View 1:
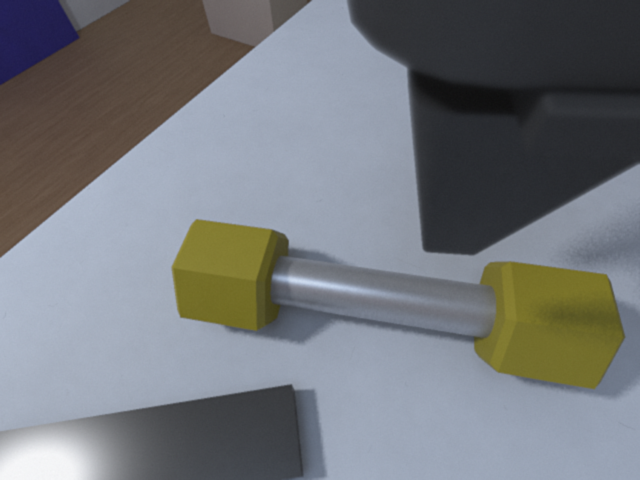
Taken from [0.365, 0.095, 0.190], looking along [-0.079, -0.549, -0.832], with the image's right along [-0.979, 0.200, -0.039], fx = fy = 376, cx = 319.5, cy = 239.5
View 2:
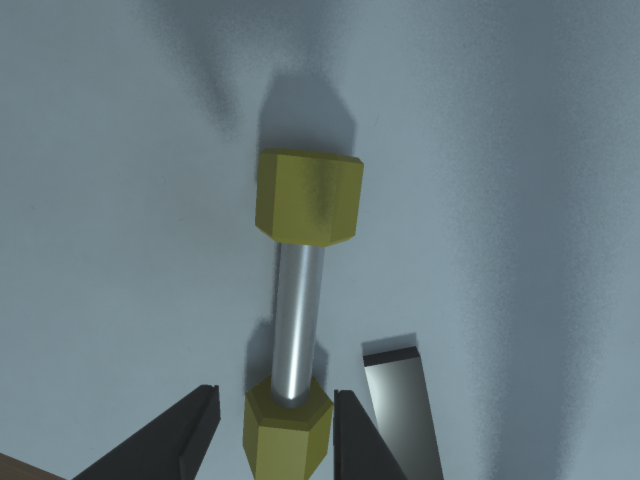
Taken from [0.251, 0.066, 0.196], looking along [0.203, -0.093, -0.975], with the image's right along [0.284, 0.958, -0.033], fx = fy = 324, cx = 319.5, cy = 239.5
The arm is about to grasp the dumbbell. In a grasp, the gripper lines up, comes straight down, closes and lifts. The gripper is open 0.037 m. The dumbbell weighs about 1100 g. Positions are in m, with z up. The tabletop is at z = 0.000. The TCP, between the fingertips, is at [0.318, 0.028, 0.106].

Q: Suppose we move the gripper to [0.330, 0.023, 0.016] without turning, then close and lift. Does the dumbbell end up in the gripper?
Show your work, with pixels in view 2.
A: Open fingertips: [268, 315] and [329, 317]
Their height above the table: 0.016 m
Way in: clear.
The fingers overlap it by 0.019 m from their tips.
Width at the pads: 0.024 m
Once gripped, the pads press on it about 5° from head-on.
Weight: about 1100 g
Center of mass: [296, 319], 0.002 m horizontally from the middle of where it's gripped
The pads can hold that.
Answer: Yes

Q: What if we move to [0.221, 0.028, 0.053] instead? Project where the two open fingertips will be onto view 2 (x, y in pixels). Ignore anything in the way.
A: [181, 121] and [268, 122]

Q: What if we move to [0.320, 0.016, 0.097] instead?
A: [199, 395] and [302, 399]
